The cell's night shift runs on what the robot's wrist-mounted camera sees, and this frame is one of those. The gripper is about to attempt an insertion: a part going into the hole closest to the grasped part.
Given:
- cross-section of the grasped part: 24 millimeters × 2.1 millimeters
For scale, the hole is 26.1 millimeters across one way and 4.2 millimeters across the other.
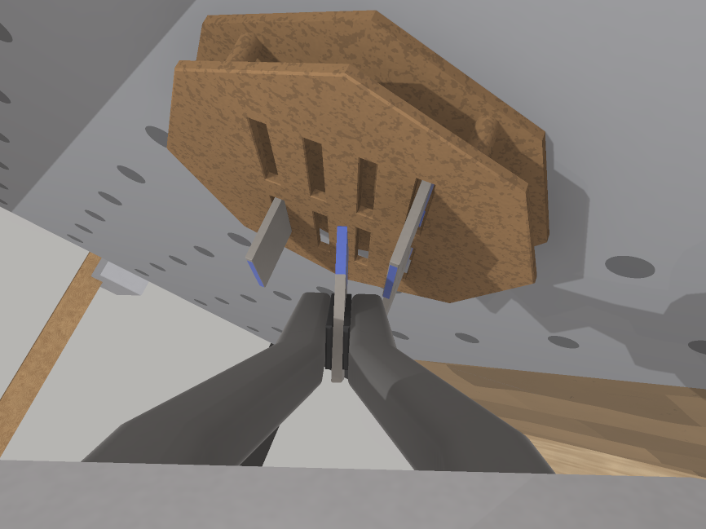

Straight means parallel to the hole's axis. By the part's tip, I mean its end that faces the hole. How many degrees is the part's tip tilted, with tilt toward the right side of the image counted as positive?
-20.8°
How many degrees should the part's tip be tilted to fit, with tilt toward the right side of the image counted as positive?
20.8°
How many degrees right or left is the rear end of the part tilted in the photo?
20.8° right.
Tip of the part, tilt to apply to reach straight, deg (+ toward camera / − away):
-6.6°
